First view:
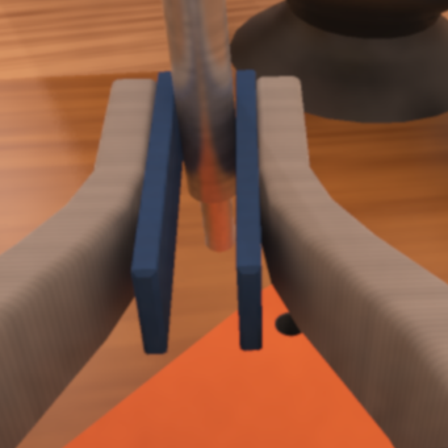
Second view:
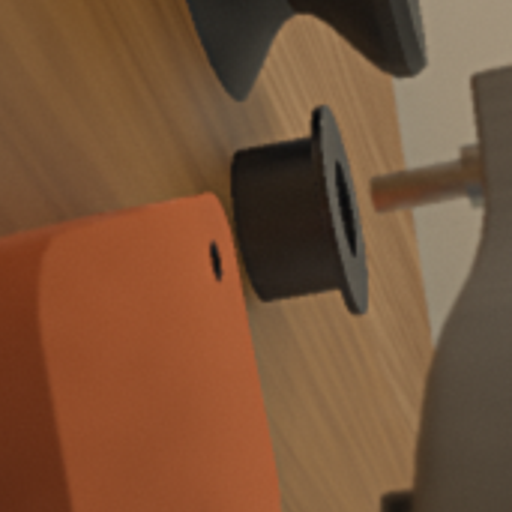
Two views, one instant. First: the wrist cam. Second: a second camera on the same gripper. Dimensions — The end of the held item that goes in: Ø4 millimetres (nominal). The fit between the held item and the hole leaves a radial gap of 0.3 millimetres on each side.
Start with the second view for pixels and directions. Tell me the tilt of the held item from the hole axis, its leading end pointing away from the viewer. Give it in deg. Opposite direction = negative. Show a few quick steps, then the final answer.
If it were straight, the held item would be seen about 84° from end-on
It's seen about 79° from end-on
Its back end leans 84 - 79 = 5° toward the viewer, so its leading end points away from the viewer
Final answer: +5
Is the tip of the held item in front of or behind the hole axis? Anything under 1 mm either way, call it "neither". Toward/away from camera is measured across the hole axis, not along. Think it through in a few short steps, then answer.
The second view: leading end at [374, 195], hole at [216, 261]
The first view: leading end at [220, 241], hole at [290, 324]
Let g be the gap along the axis, d the offset away from the second view's camera, and s the offset downward in the second view
s ≈ -4.0 mm
In the second view it looks 17.4 mm out along the axis: 0.97 g + 0.24 d = 17.4
In the first view it looks -10.0 mm across the axis (right is positive): 0.66 d + 0.76 s = -10.0
Solving: g = 20.5 mm, d = -10.5 mm
Final answer: in front
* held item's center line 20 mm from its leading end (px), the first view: [206, 119]
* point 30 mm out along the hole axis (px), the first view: [301, 165]
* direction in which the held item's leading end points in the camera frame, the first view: [0.02, 0.77, 0.64]
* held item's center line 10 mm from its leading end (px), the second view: [469, 176]
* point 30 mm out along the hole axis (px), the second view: [473, 215]
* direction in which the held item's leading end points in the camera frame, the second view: [-0.94, 0.21, 0.28]
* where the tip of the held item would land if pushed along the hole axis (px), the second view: [186, 230]
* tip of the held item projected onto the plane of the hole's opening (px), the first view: [221, 346]
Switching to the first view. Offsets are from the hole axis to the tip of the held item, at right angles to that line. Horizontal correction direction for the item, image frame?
right
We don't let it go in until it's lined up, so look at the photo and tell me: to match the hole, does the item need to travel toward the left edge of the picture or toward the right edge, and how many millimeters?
Toward the right edge, 10.3 mm
